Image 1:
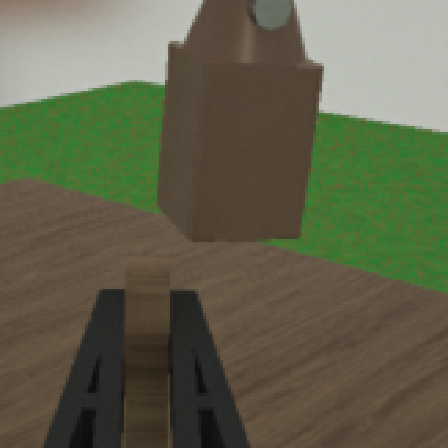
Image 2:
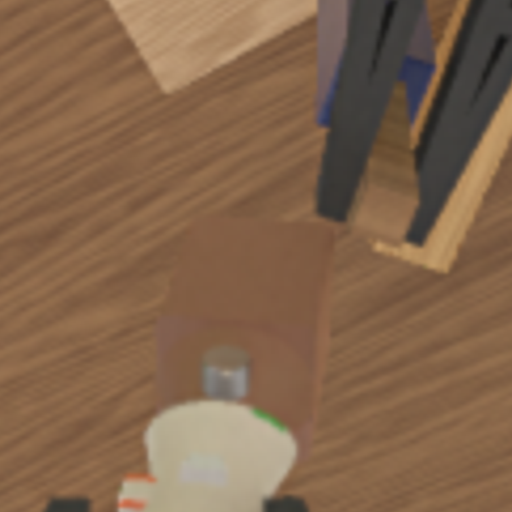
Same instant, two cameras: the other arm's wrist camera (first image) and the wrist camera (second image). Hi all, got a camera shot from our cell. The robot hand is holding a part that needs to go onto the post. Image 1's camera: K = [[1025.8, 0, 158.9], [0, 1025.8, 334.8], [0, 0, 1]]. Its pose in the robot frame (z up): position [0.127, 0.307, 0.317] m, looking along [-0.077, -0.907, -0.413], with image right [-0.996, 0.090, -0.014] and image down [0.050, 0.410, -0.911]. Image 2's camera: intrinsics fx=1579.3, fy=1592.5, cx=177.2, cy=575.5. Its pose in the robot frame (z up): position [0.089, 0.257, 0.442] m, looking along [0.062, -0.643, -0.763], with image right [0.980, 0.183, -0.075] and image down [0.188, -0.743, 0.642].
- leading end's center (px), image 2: (261, 284)
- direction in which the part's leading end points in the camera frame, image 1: [-0.08, 0.91, 0.41]
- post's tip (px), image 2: (384, 216)
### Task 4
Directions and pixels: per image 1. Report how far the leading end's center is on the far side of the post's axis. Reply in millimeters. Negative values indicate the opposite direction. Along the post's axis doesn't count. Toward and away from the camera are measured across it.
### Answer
12.8
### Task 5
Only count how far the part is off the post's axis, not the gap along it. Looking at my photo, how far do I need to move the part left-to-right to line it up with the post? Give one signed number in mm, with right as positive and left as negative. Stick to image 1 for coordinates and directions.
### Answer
-11.2 mm
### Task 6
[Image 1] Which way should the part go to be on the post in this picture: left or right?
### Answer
left
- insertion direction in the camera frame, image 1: [-0.01, 0.88, 0.48]
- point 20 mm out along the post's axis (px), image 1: (149, 125)
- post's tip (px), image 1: (148, 263)
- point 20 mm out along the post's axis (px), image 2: (389, 288)
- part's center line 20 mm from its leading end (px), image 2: (240, 368)
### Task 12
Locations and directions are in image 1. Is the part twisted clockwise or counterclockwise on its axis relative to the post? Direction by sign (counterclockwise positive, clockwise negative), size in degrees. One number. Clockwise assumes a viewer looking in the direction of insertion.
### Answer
17.2
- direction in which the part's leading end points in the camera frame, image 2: [0.16, -0.62, 0.77]
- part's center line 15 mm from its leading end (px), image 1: (236, 122)
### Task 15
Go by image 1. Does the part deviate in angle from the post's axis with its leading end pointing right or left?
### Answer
left
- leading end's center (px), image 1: (226, 221)
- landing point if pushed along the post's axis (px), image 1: (225, 229)
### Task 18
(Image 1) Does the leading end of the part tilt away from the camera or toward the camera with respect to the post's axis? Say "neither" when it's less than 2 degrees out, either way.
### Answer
toward
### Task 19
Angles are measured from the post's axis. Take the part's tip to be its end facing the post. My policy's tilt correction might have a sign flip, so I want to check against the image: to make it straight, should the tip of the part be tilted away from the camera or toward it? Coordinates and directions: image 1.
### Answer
The tip should be tilted away from the camera.
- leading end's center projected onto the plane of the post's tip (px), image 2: (261, 279)
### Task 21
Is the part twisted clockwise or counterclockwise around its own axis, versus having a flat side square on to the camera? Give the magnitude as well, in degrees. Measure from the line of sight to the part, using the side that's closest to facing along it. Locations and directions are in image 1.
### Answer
21.8 degrees counterclockwise
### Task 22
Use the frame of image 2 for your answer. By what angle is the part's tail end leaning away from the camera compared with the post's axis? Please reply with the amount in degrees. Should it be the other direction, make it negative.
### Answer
3.2
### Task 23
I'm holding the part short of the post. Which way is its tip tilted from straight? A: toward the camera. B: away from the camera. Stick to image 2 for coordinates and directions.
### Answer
A
